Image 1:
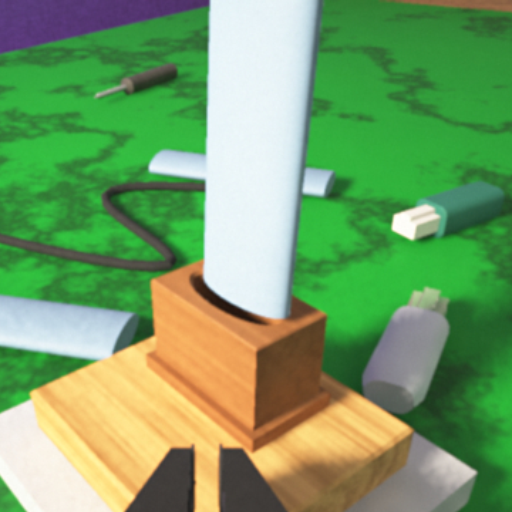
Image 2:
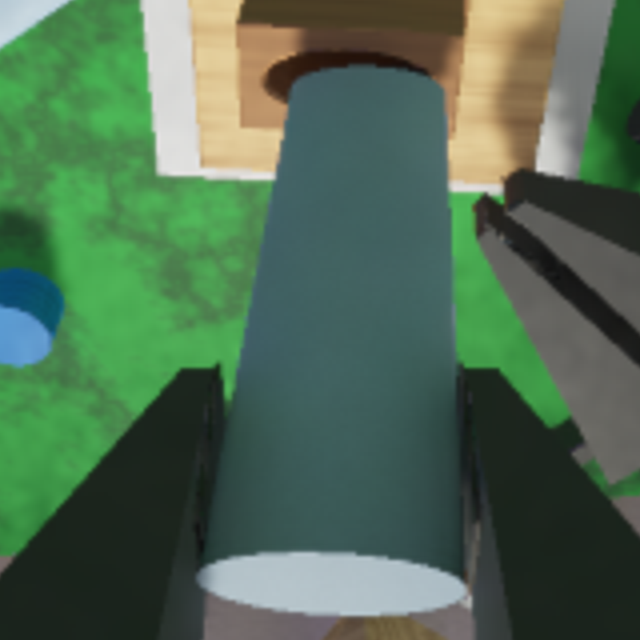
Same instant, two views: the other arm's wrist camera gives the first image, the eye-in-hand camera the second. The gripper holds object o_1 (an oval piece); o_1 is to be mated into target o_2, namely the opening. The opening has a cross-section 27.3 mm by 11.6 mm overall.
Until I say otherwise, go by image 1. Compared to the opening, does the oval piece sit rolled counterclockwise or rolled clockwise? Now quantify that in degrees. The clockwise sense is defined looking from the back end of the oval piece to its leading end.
counterclockwise, 1.9°
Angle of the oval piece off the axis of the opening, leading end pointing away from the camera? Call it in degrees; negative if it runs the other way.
-2.0
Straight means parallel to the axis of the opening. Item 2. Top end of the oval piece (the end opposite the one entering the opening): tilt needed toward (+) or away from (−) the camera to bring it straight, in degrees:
2.0°
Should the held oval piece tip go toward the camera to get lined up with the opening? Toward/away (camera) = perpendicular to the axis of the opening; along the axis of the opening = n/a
no
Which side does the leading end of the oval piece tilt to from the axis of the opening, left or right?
left
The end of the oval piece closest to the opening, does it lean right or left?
It leans left.
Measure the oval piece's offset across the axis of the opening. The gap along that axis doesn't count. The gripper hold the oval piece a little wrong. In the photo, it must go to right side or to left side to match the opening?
Left side
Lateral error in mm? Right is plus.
2 mm
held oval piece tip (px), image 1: (245, 294)
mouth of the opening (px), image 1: (235, 295)
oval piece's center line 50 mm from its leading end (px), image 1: (260, 44)
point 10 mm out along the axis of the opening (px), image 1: (236, 255)
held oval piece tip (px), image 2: (368, 92)
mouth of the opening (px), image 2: (348, 84)
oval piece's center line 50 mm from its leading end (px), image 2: (352, 296)
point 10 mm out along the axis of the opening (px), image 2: (345, 119)
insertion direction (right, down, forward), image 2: [0.05, -0.62, 0.78]
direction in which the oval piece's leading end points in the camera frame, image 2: [0.05, -0.58, 0.81]
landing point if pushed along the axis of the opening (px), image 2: (368, 86)
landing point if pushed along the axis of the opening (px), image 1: (244, 301)
